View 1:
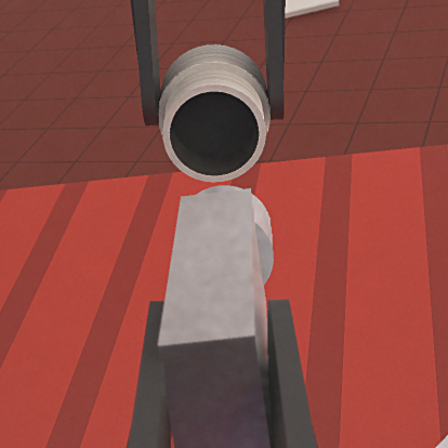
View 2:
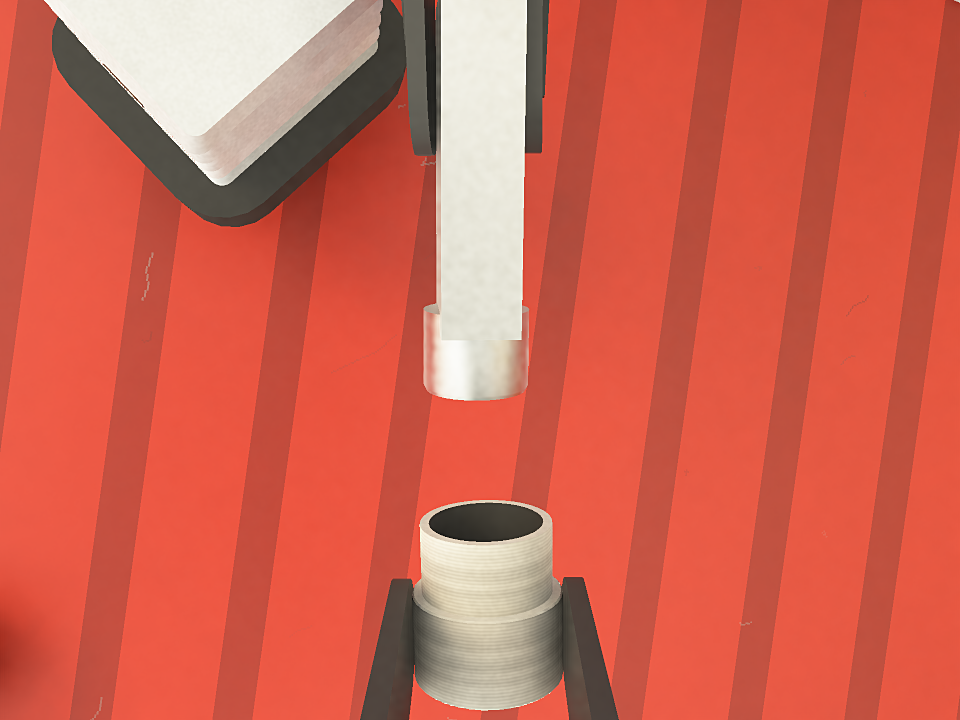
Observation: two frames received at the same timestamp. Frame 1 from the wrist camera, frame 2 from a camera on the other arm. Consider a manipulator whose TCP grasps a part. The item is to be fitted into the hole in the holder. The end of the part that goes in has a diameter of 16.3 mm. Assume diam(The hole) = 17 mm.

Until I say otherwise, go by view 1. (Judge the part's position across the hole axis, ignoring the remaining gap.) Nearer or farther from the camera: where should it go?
nearer
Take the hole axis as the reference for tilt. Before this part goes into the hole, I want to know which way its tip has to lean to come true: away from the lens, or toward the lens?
Toward the lens
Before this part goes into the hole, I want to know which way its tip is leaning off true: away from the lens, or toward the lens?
Away from the lens
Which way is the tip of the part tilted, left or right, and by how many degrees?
Right, 2 degrees
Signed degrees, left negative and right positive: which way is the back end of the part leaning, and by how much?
-2°
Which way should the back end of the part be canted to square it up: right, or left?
It should be canted right.
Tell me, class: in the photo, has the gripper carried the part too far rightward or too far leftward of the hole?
It has carried it too far rightward.
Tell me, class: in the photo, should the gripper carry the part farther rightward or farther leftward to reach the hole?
It should carry it farther leftward.
